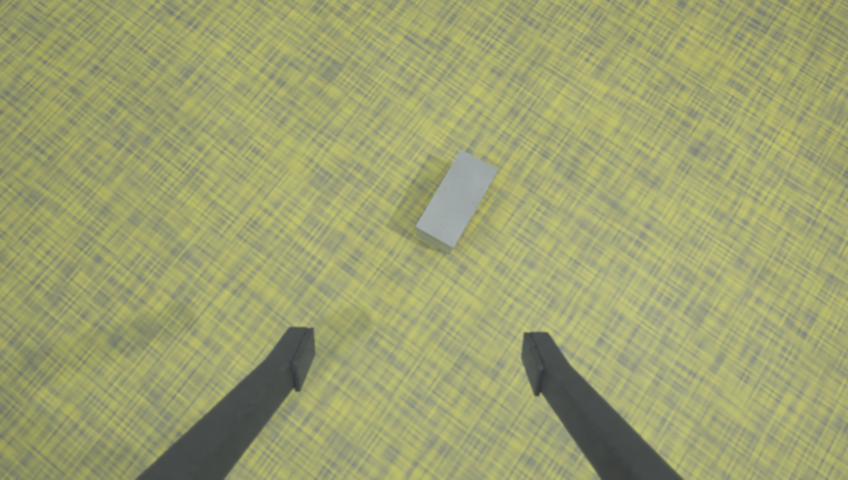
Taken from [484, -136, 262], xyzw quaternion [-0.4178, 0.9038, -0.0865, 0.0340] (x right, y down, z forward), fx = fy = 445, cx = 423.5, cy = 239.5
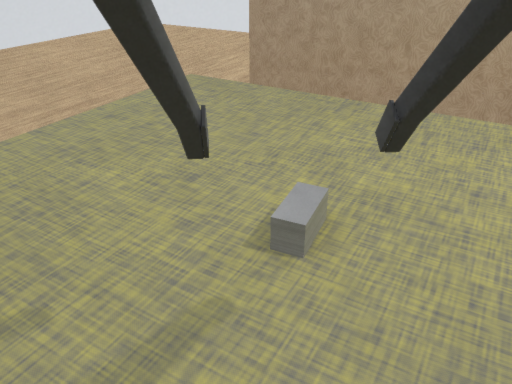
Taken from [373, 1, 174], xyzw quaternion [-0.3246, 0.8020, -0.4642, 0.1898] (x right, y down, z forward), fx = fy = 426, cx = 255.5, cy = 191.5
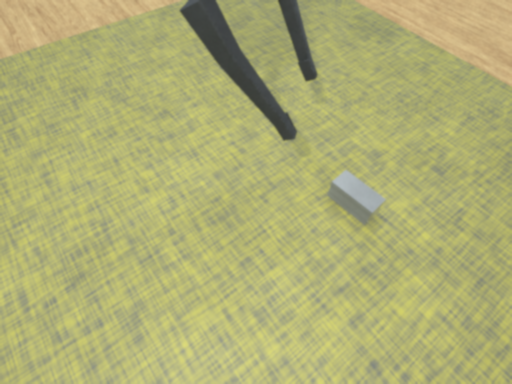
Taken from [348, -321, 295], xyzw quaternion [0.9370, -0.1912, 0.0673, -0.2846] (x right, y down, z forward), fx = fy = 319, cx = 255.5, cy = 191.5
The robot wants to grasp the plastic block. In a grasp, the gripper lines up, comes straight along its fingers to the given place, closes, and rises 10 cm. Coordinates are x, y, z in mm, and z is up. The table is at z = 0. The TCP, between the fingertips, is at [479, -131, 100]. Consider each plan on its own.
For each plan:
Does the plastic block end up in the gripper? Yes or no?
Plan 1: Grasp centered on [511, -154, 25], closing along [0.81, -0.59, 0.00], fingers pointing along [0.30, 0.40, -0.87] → No
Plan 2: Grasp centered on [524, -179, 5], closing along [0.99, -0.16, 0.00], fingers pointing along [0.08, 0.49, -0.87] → Yes
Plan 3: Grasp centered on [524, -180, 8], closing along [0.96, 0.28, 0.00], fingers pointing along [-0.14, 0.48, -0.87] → Yes
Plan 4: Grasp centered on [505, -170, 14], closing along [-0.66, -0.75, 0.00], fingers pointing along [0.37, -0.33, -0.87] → No
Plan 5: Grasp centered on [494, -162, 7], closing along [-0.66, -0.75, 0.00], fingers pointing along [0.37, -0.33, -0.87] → No
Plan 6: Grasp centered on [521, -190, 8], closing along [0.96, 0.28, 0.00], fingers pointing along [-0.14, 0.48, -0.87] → Yes
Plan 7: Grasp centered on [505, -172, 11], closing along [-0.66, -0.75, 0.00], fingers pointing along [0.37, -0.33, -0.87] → No
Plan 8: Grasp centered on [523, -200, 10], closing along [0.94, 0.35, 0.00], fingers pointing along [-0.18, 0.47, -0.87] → Yes
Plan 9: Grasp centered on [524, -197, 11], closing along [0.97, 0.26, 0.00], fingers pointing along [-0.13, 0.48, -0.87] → Yes
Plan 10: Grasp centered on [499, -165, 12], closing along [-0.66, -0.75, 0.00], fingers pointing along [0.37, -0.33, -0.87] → No
